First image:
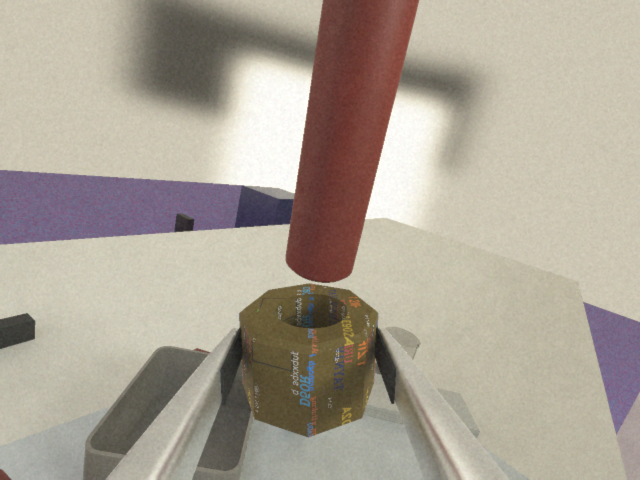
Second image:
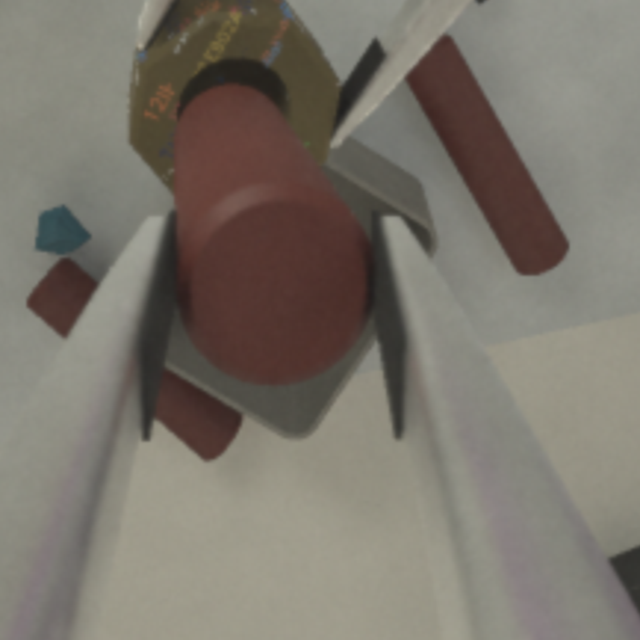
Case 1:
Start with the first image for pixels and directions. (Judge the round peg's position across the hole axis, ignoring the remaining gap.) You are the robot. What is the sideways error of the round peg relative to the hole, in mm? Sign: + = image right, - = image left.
+3 mm
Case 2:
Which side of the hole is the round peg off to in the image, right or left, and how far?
Right, 3 mm
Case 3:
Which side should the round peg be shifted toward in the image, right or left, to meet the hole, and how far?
Left, 3 mm
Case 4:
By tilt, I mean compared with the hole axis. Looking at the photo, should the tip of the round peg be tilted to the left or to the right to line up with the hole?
To the right.
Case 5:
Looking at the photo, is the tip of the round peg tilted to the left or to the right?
To the left.
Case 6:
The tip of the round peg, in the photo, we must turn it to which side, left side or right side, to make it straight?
right
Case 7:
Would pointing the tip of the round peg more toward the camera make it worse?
No
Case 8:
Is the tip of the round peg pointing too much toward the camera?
No
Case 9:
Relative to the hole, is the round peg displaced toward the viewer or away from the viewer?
Away from the viewer
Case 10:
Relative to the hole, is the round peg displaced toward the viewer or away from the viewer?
Away from the viewer
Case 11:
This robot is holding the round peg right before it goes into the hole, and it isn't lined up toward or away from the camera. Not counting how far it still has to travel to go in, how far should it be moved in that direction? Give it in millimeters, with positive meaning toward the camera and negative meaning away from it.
+1 mm
